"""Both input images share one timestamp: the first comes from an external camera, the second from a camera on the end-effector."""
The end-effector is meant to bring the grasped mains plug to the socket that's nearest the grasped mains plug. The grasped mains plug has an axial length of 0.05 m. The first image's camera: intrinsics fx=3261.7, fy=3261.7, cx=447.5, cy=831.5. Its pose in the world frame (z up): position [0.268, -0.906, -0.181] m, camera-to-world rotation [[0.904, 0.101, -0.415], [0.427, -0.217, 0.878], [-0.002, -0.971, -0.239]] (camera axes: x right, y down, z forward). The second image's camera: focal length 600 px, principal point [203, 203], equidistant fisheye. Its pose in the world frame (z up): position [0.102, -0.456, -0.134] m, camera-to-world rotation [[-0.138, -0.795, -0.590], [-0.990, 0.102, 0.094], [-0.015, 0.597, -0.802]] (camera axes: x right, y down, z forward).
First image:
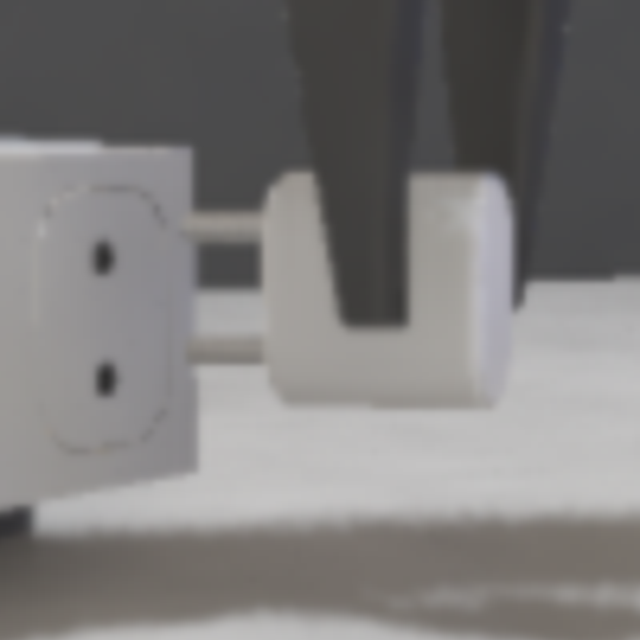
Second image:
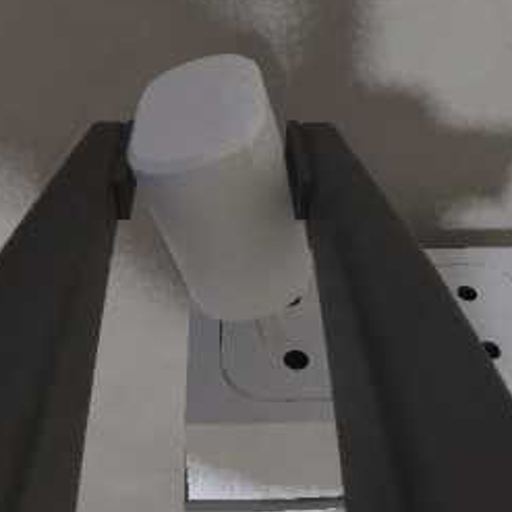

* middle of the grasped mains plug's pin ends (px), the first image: [186, 288]
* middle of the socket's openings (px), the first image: [104, 319]
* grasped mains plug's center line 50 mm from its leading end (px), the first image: [495, 293]
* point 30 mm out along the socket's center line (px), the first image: [258, 328]
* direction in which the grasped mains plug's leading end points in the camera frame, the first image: [-0.97, -0.06, 0.25]
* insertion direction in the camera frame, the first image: [-0.84, -0.13, 0.53]
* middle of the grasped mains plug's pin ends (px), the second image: [271, 307]
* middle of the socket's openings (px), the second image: [292, 327]
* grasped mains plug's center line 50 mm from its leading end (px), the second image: [193, 100]
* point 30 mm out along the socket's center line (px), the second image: [306, 225]
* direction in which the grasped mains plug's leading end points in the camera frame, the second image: [0.32, 0.76, 0.56]
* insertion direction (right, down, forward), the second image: [0.01, 0.80, 0.60]
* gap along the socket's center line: 11.8 mm
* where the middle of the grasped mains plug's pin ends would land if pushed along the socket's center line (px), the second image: [267, 344]
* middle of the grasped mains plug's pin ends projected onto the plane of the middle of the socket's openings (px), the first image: [127, 285]
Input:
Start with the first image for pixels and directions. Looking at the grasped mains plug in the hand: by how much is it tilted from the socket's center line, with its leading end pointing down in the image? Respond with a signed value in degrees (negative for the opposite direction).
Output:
2
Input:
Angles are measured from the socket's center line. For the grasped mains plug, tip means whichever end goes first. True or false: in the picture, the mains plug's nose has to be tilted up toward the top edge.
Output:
True
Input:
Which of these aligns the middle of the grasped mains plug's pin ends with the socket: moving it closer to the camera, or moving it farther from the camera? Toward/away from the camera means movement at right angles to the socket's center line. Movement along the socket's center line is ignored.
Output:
closer
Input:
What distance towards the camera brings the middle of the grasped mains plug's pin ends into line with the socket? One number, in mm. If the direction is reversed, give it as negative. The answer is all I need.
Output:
5.4
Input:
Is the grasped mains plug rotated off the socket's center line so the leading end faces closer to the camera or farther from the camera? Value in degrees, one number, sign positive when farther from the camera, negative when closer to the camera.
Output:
-18
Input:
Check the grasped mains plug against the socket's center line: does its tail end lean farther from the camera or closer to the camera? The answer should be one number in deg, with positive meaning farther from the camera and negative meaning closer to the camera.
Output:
18
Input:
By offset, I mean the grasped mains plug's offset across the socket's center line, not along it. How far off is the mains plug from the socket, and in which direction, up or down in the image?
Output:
5.5 mm up
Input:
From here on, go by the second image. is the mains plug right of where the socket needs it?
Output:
no
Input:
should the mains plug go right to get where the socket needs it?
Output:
yes
